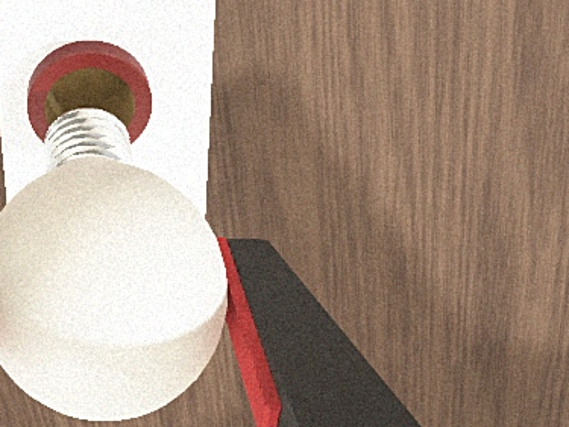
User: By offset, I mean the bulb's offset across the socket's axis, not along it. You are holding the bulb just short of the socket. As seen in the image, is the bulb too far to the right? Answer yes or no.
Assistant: No

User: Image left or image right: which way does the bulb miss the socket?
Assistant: Image left

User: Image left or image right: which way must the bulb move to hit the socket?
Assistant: Image right

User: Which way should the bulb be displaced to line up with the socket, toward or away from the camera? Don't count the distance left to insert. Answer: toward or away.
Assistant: toward

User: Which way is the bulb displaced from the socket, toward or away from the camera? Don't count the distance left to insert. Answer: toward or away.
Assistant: away
